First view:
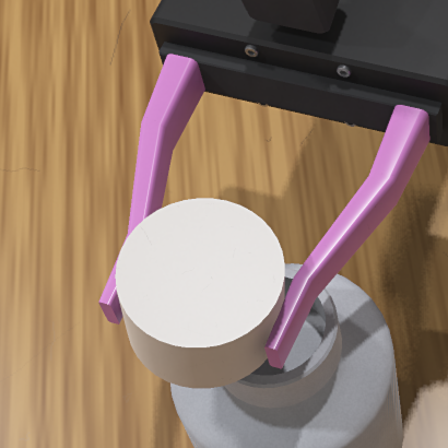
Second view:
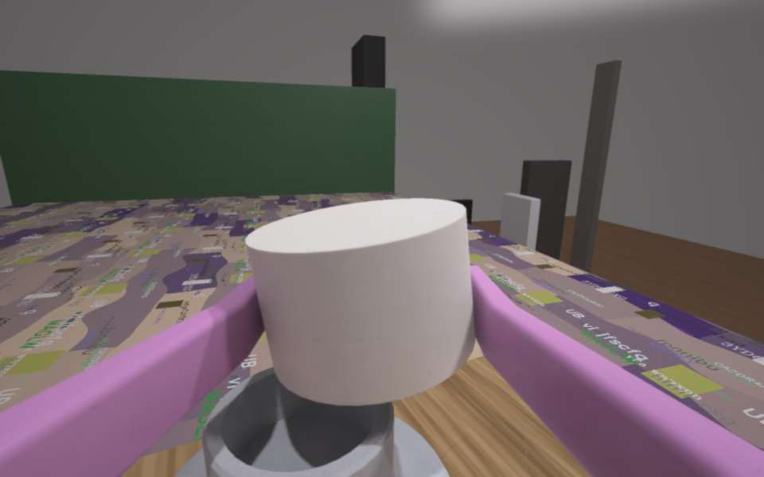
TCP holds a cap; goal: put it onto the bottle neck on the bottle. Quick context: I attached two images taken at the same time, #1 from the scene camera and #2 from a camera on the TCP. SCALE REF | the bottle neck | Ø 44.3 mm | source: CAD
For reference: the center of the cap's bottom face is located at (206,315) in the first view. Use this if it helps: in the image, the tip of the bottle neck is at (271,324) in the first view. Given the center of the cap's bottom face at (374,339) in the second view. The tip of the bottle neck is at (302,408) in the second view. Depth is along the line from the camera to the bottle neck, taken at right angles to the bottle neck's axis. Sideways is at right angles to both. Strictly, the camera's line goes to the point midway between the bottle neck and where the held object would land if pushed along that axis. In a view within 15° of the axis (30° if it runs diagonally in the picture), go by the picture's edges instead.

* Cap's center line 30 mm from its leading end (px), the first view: (201,272)
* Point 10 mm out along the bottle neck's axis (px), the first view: (266,310)
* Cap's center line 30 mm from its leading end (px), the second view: (357,224)
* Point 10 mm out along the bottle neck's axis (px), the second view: (300,372)
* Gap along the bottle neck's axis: 14.0 mm
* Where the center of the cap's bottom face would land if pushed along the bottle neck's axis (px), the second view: (374,386)
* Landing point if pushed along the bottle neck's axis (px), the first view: (213,334)

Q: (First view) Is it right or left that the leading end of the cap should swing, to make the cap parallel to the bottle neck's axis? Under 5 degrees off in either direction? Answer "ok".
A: Right

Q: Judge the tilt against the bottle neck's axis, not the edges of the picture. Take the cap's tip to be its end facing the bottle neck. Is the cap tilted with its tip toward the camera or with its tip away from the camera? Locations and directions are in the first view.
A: It's tilted 5° with its tip away from the camera.

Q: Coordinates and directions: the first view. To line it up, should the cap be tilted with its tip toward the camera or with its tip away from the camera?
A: Tilt it 5° with its tip toward the camera.

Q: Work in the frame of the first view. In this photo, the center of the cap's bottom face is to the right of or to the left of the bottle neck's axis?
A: Left

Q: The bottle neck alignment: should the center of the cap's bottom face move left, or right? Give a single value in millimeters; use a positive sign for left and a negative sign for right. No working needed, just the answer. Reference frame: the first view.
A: -18.8

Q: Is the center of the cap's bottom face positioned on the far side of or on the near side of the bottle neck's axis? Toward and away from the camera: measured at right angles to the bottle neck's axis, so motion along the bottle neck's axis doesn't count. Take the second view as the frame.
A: Far side
